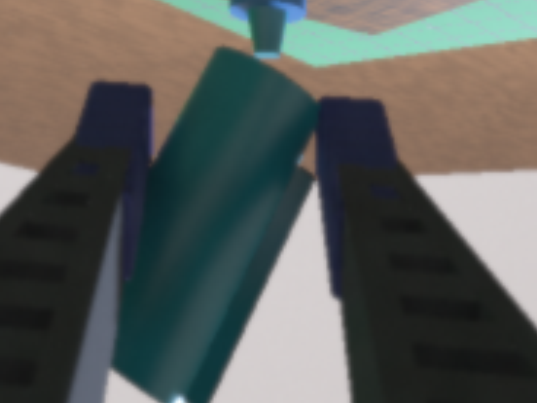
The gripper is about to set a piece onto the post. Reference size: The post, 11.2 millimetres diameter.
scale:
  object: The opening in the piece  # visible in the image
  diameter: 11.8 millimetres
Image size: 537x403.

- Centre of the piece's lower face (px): x=268, y=79
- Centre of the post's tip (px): x=267, y=55
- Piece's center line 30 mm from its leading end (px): x=144, y=321
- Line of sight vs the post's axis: 75°
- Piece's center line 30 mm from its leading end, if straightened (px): x=267, y=369
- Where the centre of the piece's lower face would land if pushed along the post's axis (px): x=269, y=48
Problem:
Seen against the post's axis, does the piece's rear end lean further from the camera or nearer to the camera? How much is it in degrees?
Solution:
0°
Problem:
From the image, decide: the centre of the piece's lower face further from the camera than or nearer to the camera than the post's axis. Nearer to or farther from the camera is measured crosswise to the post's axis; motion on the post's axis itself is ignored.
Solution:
Nearer
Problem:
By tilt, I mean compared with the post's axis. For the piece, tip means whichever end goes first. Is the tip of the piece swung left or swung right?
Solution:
It's swung right.
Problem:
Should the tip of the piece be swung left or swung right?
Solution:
It should be swung left.
